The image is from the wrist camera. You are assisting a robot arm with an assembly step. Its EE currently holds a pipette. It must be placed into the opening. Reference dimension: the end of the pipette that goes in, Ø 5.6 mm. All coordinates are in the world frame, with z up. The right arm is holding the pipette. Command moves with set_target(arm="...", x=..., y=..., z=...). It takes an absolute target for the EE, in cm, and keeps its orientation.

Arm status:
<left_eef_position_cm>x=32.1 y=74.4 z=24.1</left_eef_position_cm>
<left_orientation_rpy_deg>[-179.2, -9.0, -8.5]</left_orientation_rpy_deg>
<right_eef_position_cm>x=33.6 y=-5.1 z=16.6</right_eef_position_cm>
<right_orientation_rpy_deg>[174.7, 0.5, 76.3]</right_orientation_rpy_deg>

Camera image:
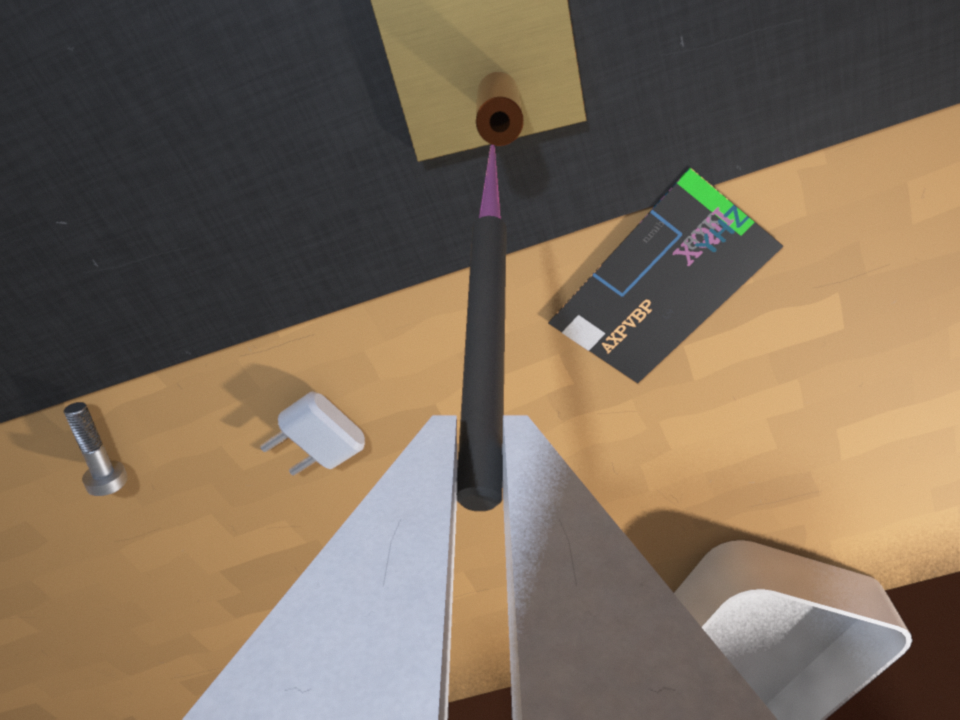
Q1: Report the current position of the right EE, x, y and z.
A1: x=33.6 y=-5.1 z=16.6
